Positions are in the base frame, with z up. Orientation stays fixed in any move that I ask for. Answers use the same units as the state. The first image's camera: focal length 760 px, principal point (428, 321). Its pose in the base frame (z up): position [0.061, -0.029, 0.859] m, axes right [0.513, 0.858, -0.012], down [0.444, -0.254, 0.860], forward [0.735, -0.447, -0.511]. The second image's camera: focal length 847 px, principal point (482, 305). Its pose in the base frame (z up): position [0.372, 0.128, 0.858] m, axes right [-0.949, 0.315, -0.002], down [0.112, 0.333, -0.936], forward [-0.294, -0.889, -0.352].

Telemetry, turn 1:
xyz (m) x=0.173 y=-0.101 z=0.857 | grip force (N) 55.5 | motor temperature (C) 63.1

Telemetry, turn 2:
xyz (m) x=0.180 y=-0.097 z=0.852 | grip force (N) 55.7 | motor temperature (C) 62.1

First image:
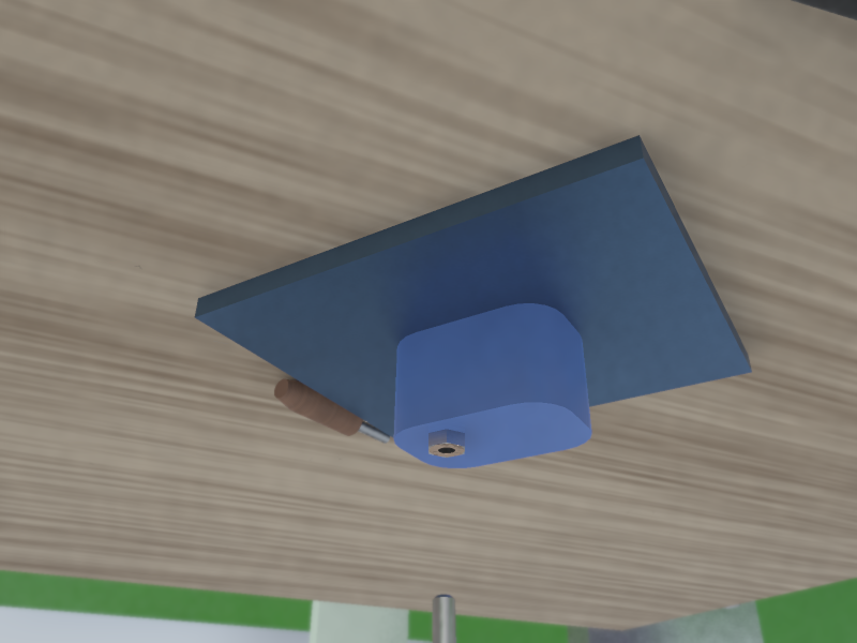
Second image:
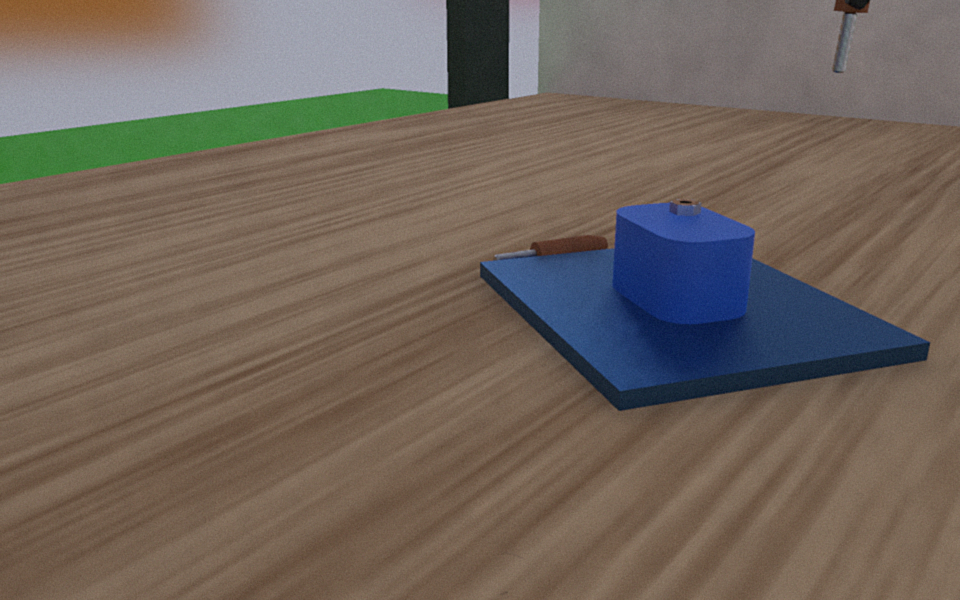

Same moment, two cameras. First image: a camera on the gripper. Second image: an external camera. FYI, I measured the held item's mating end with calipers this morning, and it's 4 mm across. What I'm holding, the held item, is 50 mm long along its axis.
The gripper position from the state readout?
x=0.180 y=-0.097 z=0.852
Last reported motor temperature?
62.1 C
